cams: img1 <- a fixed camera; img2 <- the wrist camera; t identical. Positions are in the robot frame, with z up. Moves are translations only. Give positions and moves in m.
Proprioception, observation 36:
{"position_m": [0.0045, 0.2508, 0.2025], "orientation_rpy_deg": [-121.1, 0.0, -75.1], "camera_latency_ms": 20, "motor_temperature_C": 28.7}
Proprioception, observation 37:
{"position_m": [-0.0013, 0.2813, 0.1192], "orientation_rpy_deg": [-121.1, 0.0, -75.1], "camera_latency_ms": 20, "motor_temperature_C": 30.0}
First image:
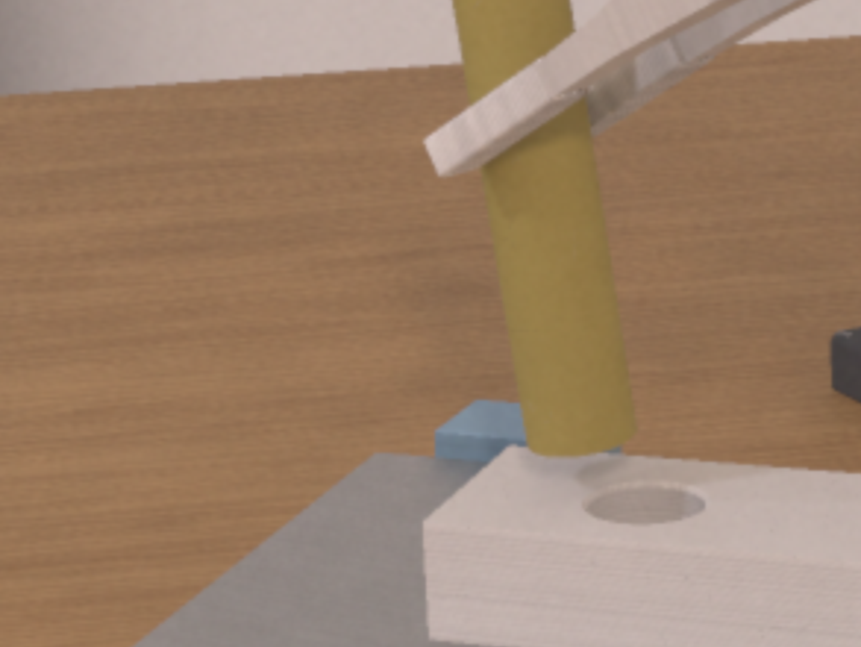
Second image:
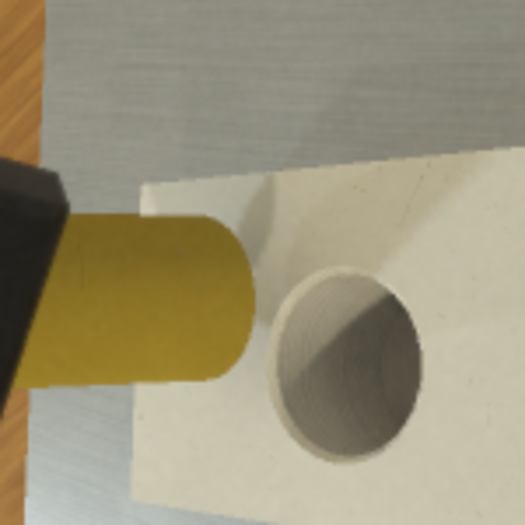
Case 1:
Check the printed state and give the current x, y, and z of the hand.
[-0.0013, 0.2813, 0.1192]
